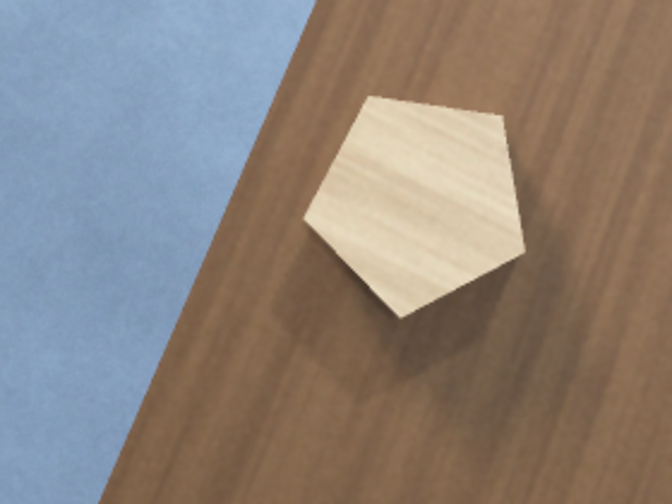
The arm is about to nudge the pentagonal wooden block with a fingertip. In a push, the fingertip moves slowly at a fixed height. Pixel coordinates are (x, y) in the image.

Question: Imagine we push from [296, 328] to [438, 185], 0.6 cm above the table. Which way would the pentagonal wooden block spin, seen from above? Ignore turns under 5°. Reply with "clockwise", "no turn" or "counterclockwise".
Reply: no turn
